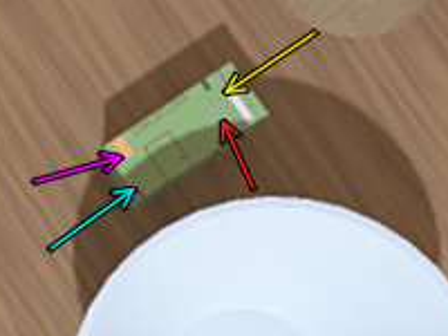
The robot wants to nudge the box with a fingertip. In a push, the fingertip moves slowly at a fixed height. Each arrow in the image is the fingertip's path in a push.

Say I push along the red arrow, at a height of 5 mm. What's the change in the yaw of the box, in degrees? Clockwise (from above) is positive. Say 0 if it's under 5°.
-22
